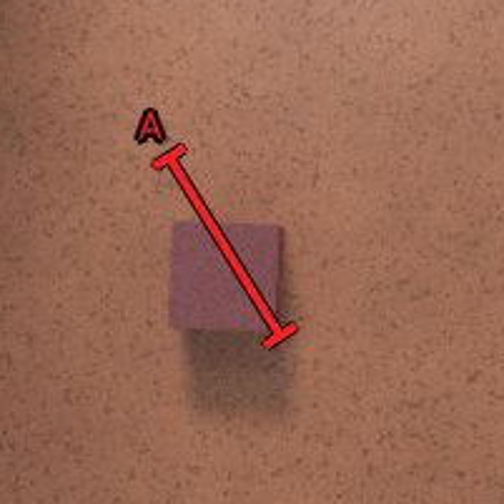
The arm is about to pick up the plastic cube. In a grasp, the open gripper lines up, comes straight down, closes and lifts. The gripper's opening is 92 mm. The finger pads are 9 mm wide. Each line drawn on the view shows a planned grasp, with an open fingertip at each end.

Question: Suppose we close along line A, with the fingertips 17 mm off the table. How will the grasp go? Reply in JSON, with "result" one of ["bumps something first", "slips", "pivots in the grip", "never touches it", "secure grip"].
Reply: {"result": "secure grip"}
